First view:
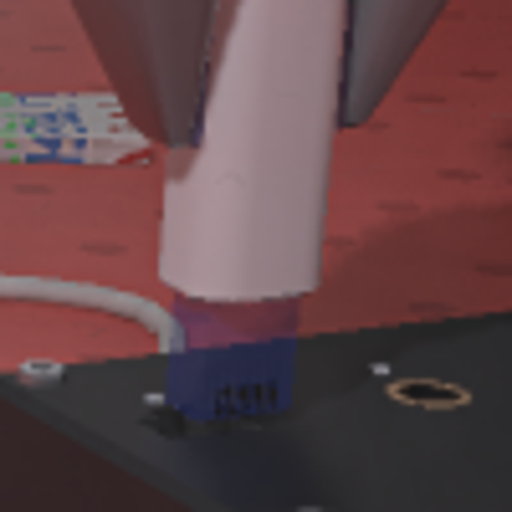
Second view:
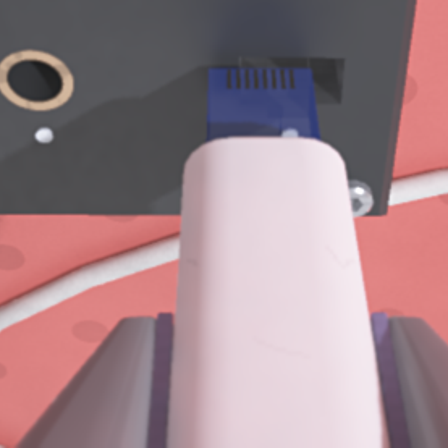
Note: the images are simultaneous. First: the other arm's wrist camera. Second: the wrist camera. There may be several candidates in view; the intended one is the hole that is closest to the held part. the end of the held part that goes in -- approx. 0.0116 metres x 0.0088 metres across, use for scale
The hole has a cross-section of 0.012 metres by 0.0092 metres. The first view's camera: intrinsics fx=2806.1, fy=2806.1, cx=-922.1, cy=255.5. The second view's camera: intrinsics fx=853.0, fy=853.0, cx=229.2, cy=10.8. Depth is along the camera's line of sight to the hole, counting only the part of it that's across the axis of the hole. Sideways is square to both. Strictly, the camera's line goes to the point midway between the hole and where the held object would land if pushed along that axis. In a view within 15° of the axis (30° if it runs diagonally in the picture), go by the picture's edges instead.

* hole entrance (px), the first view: (197, 423)
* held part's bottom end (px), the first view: (227, 407)
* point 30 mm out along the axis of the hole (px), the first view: (217, 169)
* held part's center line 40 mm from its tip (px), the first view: (256, 68)
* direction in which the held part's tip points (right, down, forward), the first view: [0.05, 0.95, 0.31]
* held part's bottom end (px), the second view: (259, 90)
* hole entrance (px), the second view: (291, 81)
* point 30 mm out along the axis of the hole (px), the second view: (307, 299)
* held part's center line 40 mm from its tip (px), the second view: (274, 416)
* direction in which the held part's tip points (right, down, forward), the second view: [0.00, -0.55, 0.84]
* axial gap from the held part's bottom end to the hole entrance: 1.4 mm
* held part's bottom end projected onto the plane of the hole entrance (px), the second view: (259, 82)
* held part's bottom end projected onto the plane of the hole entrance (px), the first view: (226, 418)
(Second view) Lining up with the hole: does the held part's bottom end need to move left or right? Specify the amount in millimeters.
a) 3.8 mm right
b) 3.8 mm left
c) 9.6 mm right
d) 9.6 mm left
a
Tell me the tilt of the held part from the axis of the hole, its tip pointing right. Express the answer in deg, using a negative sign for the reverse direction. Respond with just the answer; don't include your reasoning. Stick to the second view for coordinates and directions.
-1
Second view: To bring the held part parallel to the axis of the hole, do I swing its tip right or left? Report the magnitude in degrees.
right, 1°
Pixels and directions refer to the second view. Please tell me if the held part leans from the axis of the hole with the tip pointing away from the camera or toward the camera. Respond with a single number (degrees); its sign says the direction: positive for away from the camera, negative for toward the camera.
2
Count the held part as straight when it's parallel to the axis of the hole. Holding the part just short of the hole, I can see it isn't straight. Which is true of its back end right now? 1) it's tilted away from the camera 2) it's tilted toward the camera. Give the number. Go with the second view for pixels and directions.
2
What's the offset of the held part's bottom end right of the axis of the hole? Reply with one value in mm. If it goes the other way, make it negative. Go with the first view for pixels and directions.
3.0
